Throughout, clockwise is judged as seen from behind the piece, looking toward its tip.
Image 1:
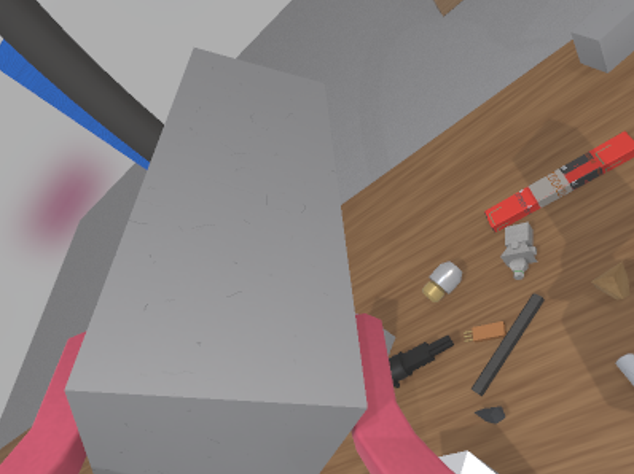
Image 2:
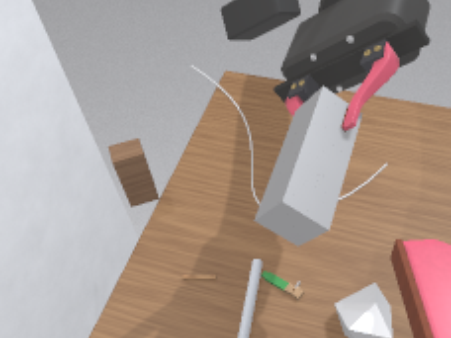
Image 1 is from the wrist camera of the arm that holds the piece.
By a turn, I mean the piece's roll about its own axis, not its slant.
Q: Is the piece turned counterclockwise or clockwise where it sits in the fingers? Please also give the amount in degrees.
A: clockwise, 17 degrees

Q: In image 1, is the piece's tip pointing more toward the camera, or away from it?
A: away
